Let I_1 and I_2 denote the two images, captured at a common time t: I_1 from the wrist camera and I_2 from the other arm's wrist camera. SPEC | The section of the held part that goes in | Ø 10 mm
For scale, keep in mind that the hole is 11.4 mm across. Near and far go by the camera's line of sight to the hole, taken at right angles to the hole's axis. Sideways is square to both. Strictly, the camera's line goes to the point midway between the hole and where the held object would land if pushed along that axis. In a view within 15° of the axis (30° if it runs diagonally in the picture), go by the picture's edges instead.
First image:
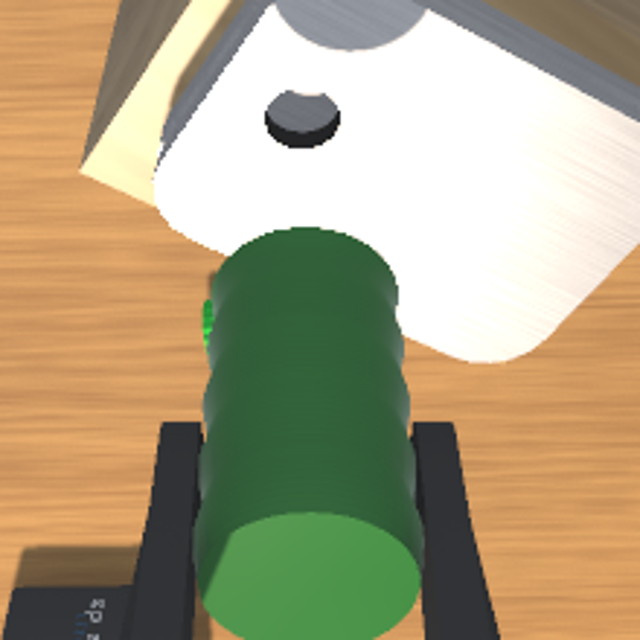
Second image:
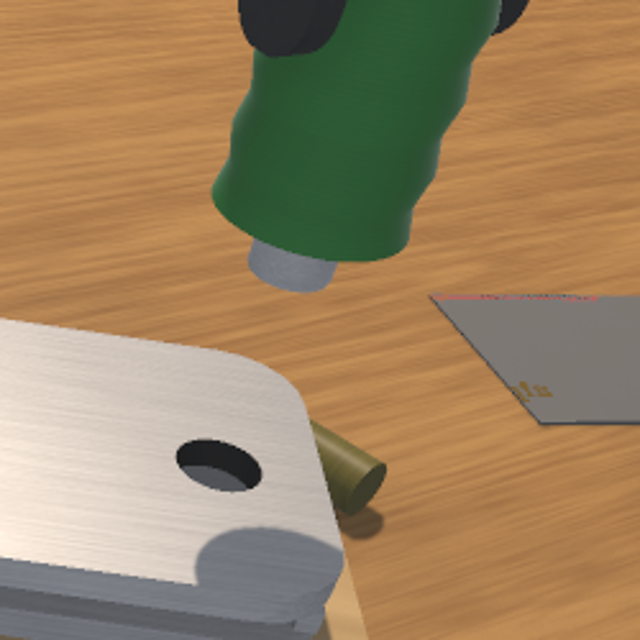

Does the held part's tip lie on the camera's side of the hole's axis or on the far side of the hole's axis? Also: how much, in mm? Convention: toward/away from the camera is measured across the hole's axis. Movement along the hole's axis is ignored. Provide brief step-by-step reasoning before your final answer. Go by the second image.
The second image: leading end at x=288, y=271, hole at x=219, y=465
The first image: leading end at x=304, y=253, hole at x=302, y=119
Let g be the gap along the axis, d the offset away from the second image's camera, and s the offset to the right in the second image
s ≈ 0.0 mm
In the second image it looks 23.8 mm out along the axis: 0.84 g + 0.55 d = 23.8
In the first image it looks 0.0 mm across the axis (right is positive): -0.76 d - 0.65 s = 0.0
Solving: g = 28.3 mm, d = 0.0 mm
=> 0.0 mm

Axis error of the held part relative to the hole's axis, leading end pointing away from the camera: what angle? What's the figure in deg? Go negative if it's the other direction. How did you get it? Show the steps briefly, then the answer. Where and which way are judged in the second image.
If it were straight, the held part would be seen about 64° from end-on
It's seen about 64° from end-on
Its back end leans 64 - 64 = 0°
=> 0
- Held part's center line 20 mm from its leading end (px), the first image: x=306, y=379
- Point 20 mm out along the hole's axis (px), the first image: x=303, y=209
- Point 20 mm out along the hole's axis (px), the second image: x=266, y=332
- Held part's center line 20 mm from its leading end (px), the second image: x=346, y=109
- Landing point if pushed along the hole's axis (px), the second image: x=219, y=465
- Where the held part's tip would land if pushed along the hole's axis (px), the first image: x=302, y=119
